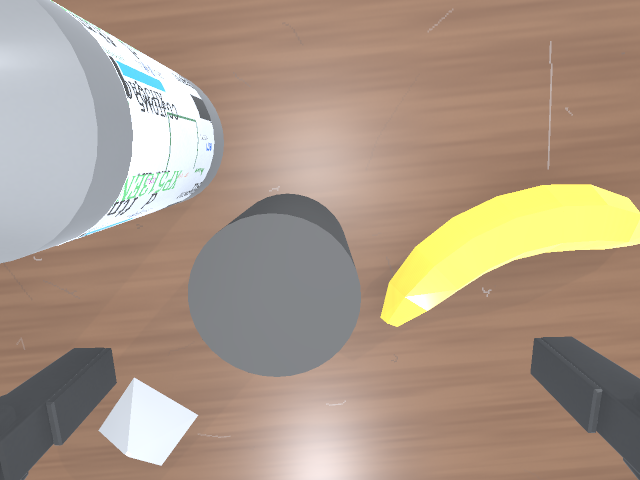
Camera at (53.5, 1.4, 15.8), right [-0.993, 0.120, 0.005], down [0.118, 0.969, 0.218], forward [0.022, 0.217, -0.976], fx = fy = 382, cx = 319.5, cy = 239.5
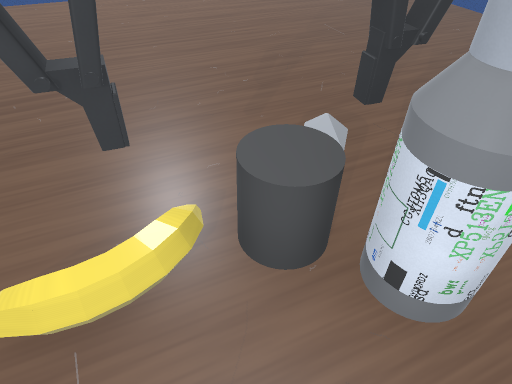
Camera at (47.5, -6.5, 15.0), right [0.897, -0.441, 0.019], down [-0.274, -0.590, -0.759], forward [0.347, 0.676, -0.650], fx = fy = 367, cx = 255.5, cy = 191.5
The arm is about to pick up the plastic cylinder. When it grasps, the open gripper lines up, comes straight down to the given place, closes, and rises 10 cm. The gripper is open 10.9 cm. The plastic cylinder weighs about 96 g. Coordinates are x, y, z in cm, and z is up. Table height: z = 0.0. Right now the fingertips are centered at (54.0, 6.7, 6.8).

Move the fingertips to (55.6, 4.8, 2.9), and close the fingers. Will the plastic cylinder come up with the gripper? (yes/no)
yes

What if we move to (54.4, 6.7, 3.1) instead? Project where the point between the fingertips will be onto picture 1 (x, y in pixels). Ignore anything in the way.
(311, 308)

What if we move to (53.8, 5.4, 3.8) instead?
(325, 278)
